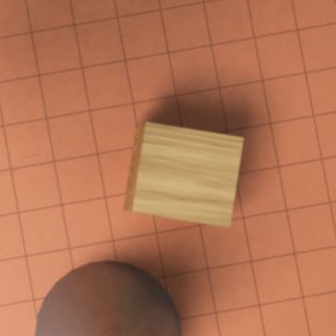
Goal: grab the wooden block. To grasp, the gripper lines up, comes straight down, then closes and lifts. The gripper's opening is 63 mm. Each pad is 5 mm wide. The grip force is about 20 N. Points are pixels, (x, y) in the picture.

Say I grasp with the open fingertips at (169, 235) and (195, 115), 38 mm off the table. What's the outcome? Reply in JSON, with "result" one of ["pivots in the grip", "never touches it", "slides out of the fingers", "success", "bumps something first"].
{"result": "success"}
